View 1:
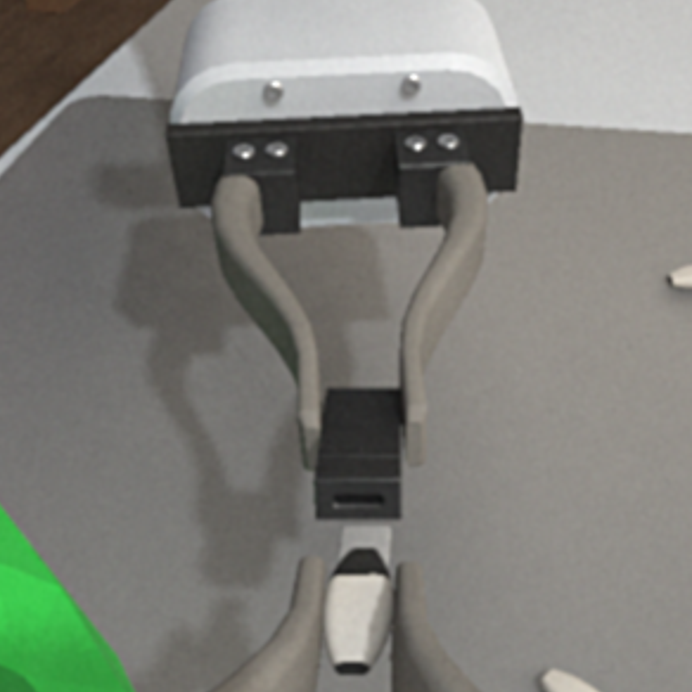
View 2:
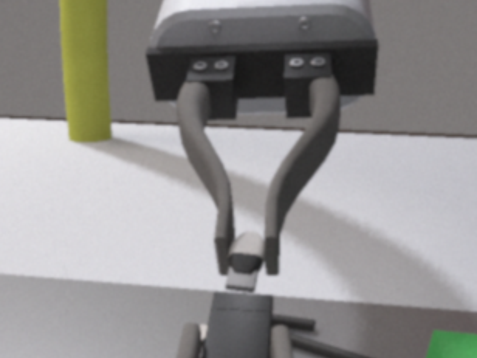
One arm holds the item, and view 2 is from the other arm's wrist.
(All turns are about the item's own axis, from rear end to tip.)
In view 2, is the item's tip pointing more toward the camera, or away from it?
toward
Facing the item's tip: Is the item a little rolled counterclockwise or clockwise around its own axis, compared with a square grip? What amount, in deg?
7° clockwise
